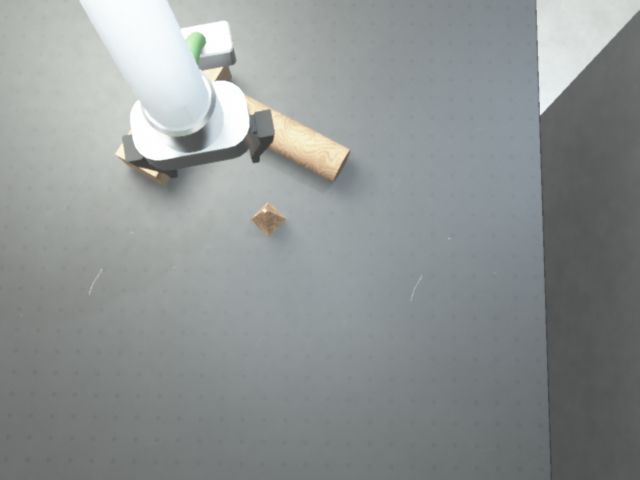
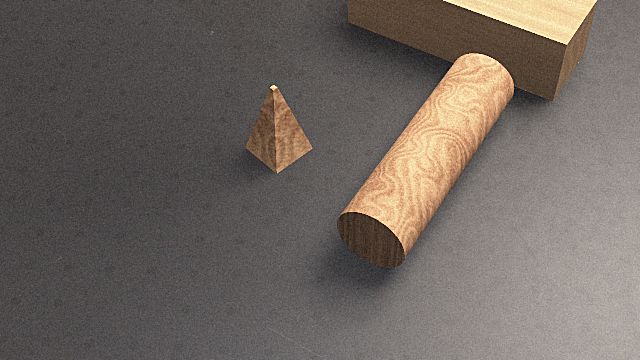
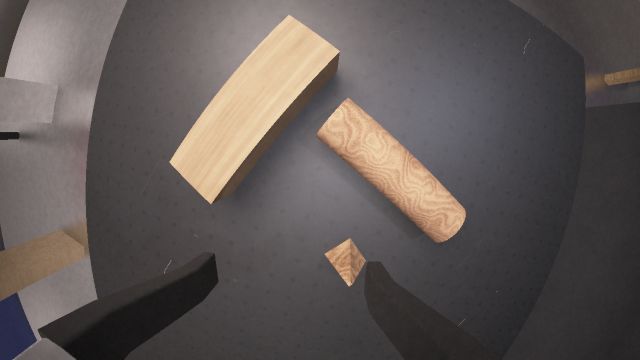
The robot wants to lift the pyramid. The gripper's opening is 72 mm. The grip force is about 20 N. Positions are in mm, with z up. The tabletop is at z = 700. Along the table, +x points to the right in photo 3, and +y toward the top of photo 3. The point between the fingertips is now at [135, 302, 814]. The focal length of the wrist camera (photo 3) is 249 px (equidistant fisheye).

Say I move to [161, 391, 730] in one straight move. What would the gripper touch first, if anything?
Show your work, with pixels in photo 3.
Path of the gripper's tip: [287, 275] to [337, 108]
Height above the table: 114 mm to 30 mm
After 103 mm, a finger hits the block at [271, 114].
Answer: The block

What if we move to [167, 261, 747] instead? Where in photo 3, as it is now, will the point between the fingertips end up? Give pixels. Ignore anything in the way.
[344, 280]

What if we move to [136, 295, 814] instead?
[290, 288]

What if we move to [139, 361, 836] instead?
[283, 143]

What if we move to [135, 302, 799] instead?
[292, 262]
